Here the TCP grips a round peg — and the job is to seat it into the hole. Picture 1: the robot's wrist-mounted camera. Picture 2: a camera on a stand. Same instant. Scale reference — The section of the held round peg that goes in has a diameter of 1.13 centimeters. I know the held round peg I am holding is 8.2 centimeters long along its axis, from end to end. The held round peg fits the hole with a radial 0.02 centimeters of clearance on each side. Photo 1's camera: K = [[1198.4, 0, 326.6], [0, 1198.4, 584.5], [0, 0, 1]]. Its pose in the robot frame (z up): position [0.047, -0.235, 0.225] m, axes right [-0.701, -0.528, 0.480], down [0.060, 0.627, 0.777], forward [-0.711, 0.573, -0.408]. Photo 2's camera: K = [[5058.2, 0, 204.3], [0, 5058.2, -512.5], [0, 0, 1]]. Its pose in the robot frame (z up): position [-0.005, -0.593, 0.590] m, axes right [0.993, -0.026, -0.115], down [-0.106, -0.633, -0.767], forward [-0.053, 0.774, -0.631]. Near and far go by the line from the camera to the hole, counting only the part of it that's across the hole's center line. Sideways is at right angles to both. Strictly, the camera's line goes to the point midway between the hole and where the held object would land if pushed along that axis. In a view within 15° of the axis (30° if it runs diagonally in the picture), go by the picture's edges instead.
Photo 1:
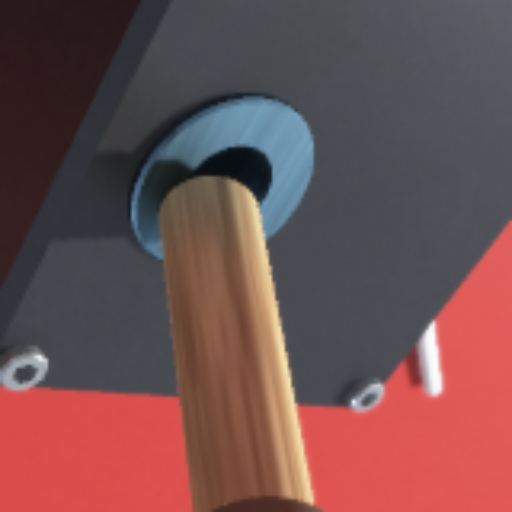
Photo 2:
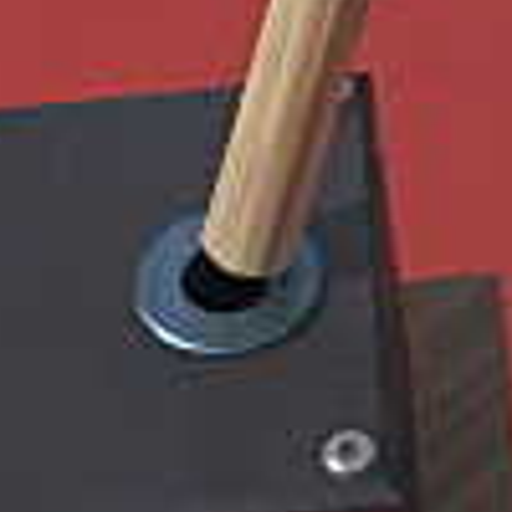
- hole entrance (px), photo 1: (226, 190)
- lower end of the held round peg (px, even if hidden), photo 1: (208, 211)
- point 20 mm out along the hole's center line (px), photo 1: (310, 310)
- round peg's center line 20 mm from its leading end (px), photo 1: (227, 336)
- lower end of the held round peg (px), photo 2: (245, 252)
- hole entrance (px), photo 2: (228, 277)
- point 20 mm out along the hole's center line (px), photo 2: (209, 164)
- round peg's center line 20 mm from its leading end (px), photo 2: (283, 127)
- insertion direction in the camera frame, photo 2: [0.12, 0.77, 0.63]
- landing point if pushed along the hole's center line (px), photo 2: (247, 262)
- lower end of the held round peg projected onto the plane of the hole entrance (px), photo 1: (201, 201)
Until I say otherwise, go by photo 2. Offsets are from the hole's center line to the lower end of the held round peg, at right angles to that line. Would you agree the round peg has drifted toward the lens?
No
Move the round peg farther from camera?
No
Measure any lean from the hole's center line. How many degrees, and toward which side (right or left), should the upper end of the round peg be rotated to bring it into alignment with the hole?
20.1° to the left
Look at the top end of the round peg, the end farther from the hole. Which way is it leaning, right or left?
Right
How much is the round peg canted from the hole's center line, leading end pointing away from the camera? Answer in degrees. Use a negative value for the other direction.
-5.3
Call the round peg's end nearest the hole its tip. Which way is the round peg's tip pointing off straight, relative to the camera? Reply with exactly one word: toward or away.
toward
